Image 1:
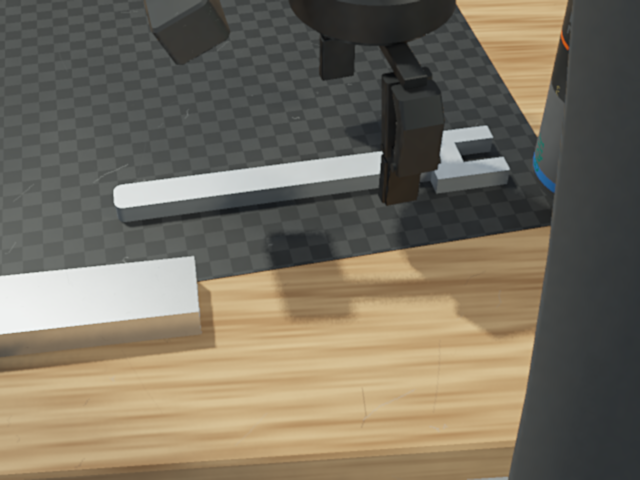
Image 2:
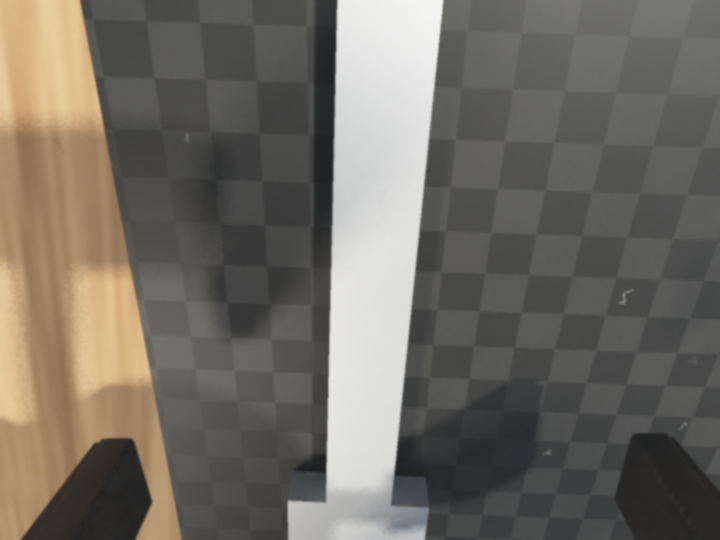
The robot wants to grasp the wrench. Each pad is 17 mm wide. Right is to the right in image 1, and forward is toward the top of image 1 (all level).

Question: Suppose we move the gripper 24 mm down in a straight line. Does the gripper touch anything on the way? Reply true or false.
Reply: false
